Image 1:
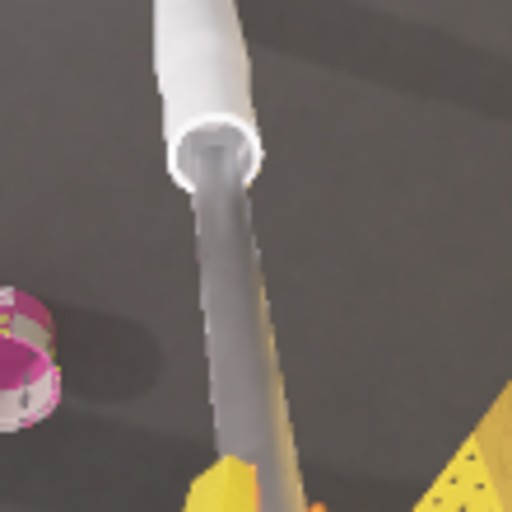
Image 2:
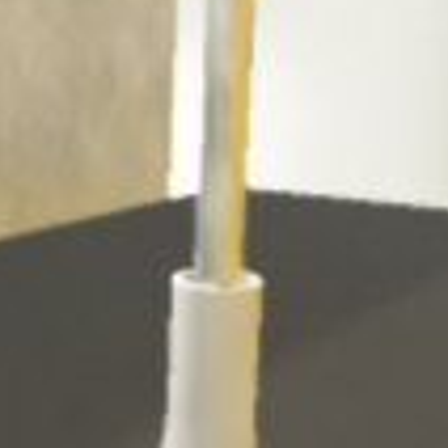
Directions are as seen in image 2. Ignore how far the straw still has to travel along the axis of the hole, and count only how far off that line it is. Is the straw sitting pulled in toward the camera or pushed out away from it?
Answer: Pulled in toward the camera, 2.6 mm.
